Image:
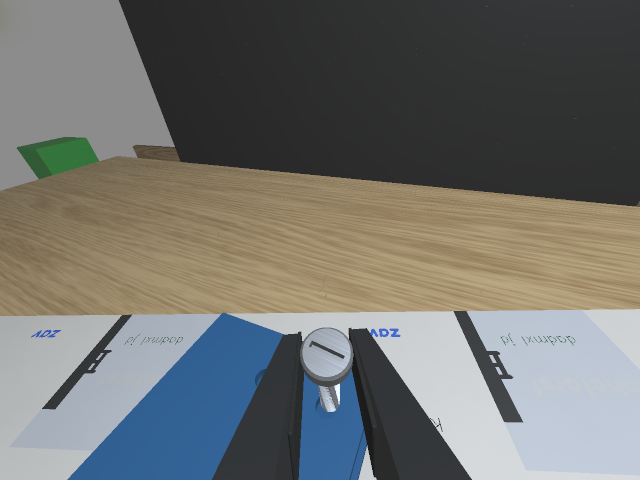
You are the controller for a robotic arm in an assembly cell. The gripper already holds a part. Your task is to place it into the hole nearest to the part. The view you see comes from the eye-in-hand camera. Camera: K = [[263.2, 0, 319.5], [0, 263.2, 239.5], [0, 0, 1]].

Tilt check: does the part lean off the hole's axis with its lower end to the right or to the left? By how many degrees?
left, 1 degree
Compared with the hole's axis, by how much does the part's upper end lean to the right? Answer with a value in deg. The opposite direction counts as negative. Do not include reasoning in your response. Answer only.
1
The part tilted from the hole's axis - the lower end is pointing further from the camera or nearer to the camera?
further
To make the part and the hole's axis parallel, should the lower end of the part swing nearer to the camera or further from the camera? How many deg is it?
nearer, 11 degrees
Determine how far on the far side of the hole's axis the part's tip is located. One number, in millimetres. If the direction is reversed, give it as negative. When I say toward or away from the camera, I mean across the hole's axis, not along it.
0.4
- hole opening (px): (326, 406)
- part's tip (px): (330, 401)
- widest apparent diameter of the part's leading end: 21 px
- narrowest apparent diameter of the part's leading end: 18 px
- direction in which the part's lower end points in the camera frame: [0.05, 0.71, 0.70]
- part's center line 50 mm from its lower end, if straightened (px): (319, 324)
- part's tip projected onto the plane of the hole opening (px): (330, 404)
